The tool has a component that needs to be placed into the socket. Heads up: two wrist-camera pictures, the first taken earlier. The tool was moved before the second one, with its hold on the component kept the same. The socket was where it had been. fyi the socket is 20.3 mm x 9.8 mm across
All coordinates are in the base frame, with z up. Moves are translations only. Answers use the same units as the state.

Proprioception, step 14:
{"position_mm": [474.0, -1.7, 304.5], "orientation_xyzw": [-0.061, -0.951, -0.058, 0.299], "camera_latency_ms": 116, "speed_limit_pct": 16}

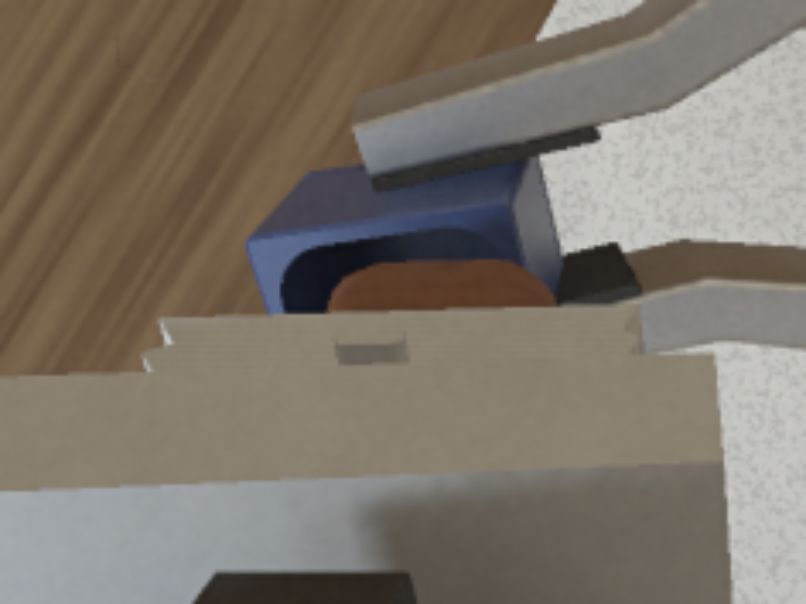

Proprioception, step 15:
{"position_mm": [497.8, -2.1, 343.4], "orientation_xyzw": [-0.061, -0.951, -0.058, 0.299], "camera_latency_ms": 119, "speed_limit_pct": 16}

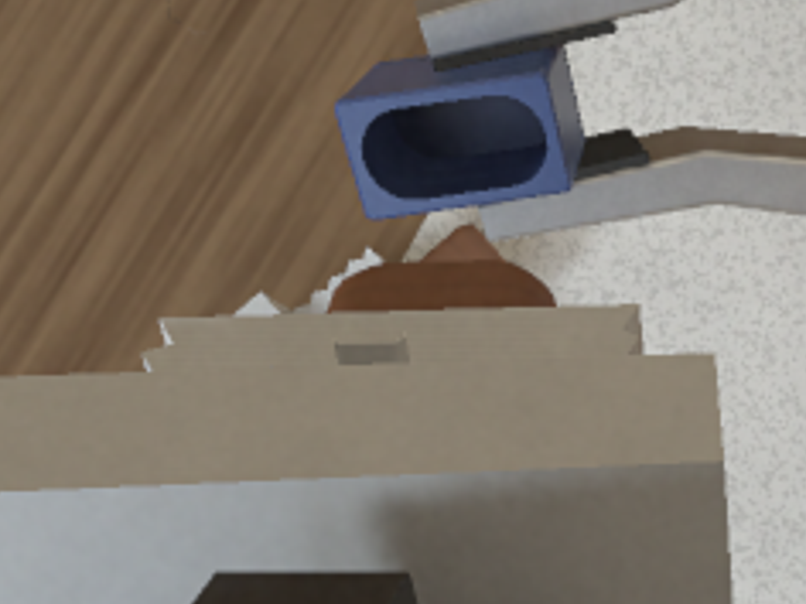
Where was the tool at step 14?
[474.0, -1.7, 304.5]
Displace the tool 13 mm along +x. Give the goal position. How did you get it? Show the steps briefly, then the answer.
Now at [497.8, -2.1, 343.4]
Move by [13.0, 0.0, 0.0]
x: 497.8 + 13.0 = 510.8
y: -2.1 + 0.0 = -2.1
z: 343.4 + 0.0 = 343.4
Answer: [510.8, -2.1, 343.4]
